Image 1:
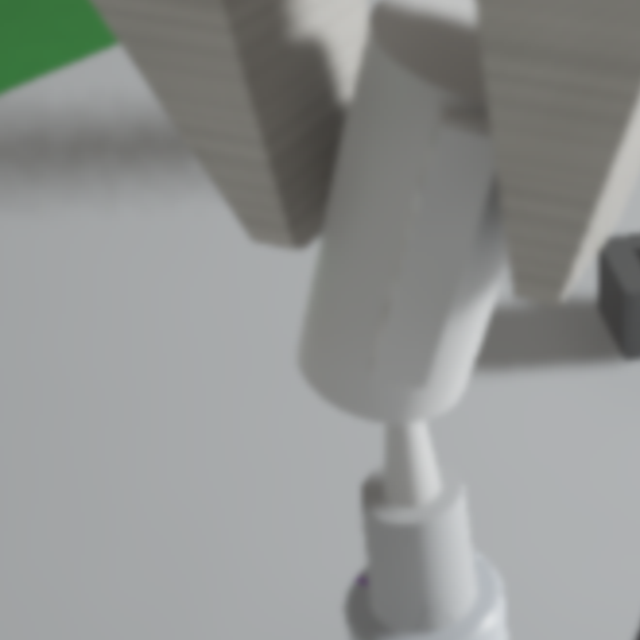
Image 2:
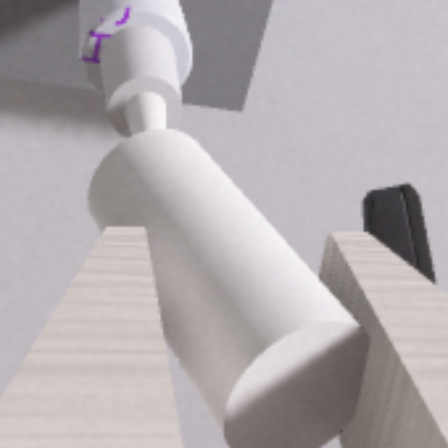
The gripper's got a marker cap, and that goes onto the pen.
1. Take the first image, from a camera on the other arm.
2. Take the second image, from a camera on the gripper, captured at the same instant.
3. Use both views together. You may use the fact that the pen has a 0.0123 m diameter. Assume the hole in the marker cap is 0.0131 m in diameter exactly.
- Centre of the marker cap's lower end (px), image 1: (382,364)
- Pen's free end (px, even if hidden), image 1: (402,408)
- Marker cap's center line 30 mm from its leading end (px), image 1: (452,115)
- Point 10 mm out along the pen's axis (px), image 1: (393,329)
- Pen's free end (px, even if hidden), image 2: (151,150)
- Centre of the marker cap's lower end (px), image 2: (147,184)
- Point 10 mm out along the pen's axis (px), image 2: (158,193)
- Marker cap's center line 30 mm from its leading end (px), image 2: (265,344)
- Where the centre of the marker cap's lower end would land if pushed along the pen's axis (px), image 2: (143,158)
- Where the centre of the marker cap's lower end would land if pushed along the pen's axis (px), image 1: (388,413)
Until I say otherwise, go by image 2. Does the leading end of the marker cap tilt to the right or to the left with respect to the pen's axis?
Left
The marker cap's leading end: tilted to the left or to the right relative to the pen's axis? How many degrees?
Left, 18°
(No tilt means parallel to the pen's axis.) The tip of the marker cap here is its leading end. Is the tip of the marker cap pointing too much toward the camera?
Yes
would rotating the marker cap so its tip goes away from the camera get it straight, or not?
yes
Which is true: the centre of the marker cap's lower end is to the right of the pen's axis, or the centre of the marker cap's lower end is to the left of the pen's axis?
Left
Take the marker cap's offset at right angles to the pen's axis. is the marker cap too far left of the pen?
yes
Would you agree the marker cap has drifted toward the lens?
No
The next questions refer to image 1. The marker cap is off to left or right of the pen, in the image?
Left
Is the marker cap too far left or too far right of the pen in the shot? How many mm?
Left, 1 mm
